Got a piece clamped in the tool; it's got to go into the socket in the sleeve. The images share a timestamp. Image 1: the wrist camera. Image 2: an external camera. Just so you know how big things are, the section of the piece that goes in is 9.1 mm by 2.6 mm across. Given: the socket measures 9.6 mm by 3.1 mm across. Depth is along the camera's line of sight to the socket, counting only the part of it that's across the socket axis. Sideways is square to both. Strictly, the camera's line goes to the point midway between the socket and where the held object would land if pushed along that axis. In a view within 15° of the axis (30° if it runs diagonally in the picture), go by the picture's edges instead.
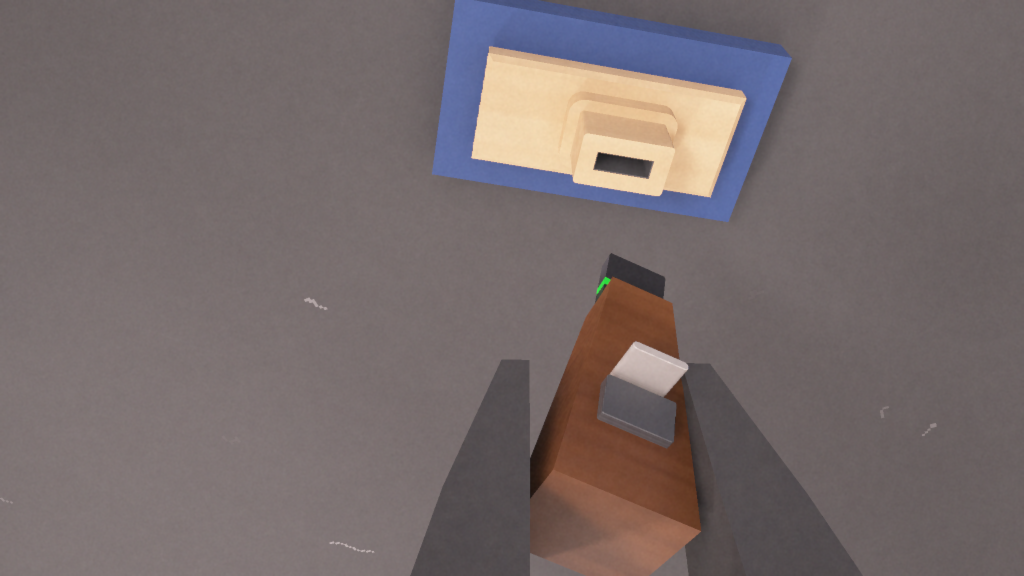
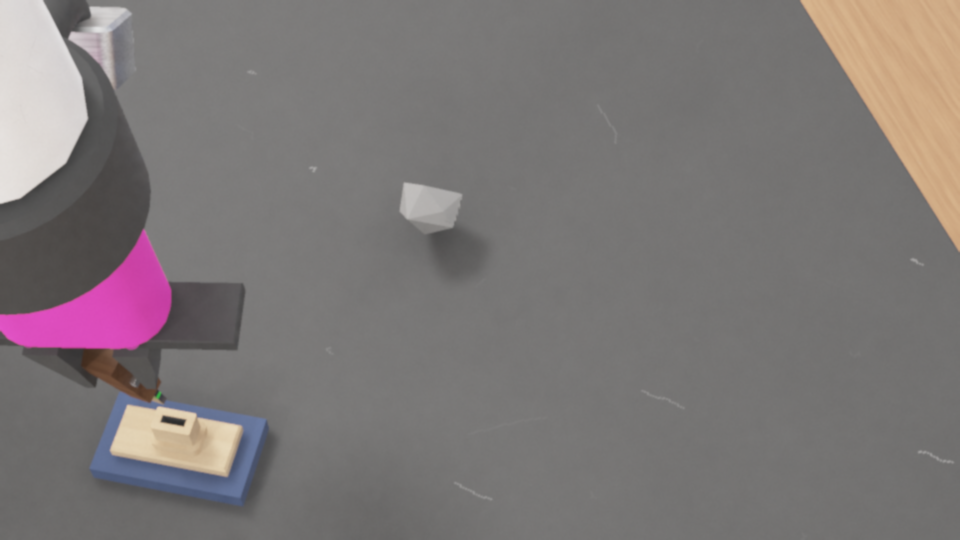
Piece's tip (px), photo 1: (634, 270)
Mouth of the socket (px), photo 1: (623, 165)
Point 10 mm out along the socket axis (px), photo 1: (630, 193)
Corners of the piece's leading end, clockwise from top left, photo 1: (611, 253), (664, 276), (656, 287), (604, 264)
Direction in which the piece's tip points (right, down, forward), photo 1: [0.22, -0.65, 0.73]
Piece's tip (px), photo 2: (155, 398)
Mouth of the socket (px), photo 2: (173, 420)
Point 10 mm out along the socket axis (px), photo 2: (168, 408)
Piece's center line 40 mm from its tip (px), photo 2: (108, 354)
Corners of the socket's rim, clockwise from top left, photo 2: (162, 415), (186, 419), (183, 426), (160, 422)
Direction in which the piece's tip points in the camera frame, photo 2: [0.24, 0.45, 0.86]
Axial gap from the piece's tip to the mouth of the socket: 25.6 mm
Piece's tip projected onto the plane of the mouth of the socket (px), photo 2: (169, 431)
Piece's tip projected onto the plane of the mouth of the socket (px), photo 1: (616, 188)
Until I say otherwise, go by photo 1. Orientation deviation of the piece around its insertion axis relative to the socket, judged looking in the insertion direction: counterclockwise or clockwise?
clockwise
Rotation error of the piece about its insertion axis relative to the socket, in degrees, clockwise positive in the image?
+11.7
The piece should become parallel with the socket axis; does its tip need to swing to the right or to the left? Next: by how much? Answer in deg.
Left, 13.0°
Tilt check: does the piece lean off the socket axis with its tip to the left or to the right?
Right
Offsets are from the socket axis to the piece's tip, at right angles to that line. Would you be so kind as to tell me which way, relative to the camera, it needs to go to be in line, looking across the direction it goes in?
Toward the camera
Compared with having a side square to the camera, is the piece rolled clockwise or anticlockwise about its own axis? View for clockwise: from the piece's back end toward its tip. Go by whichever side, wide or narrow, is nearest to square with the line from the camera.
Clockwise
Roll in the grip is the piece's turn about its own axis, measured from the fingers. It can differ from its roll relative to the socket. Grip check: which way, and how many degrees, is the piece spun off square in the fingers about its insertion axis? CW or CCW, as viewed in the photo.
CW 20.7°
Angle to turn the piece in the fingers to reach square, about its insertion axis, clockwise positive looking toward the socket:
-20.7°
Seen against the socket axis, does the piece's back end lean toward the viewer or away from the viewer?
Away
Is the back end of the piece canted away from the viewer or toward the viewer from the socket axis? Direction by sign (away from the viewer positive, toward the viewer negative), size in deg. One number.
3.1
